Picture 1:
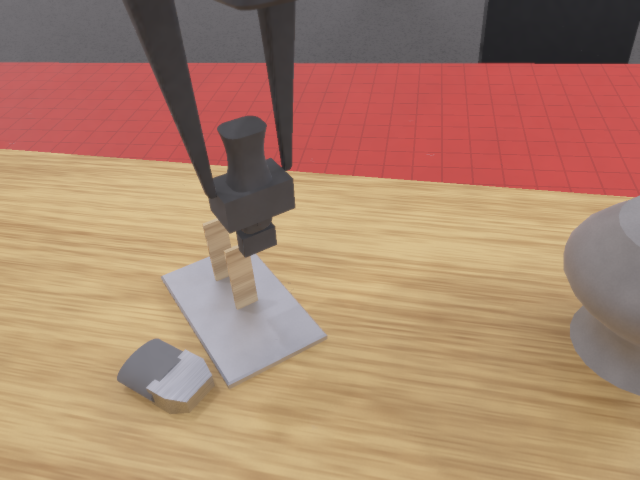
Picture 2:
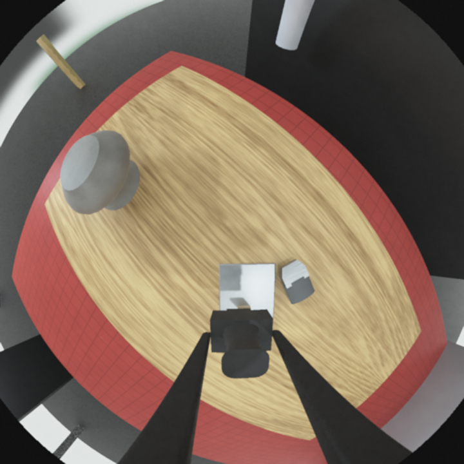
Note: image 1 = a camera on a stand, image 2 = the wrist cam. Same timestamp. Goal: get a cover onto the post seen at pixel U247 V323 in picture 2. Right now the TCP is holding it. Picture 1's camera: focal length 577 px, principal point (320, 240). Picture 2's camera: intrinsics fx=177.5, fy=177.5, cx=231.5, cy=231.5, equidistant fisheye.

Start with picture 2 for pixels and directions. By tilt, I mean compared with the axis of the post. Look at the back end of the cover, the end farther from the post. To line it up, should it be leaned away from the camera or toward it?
Away
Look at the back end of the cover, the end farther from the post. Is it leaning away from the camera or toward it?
Toward it
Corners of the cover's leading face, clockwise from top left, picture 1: (238, 249), (270, 236), (277, 244), (245, 258)
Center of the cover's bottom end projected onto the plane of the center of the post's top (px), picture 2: (238, 311)
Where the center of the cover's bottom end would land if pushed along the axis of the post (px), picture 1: (259, 252)
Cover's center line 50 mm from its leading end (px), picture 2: (242, 344)
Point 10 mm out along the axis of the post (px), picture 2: (248, 328)
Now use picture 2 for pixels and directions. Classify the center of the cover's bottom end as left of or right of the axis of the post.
Left
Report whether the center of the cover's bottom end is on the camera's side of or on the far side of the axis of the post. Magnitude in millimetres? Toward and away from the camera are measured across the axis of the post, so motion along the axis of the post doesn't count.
Camera's side, 12.3 mm
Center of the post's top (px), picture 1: (236, 247)
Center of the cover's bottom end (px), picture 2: (238, 313)
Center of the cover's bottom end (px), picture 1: (258, 247)
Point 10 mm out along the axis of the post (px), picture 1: (233, 231)
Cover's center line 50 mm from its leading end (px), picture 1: (246, 163)
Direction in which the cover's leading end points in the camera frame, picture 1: [0.03, 0.76, 0.64]
